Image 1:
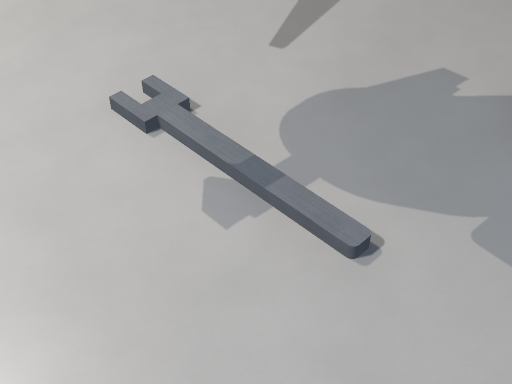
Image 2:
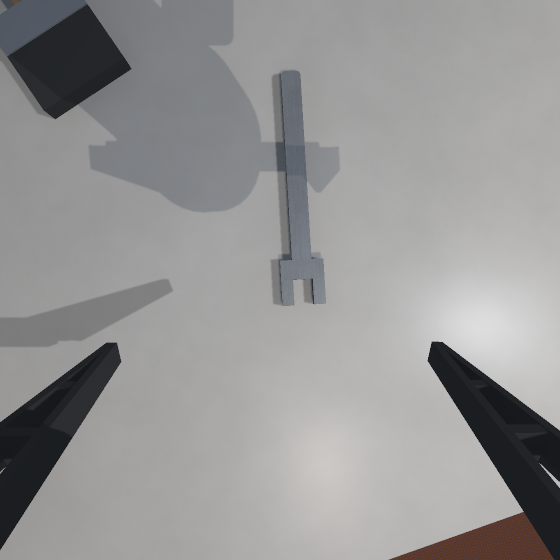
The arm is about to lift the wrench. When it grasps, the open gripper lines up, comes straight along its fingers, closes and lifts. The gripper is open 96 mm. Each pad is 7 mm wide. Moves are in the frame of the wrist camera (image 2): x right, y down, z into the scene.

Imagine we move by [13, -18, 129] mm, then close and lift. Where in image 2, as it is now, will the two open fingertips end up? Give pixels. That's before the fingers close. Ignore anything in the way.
[228, 286] and [366, 286]

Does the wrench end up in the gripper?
Yes
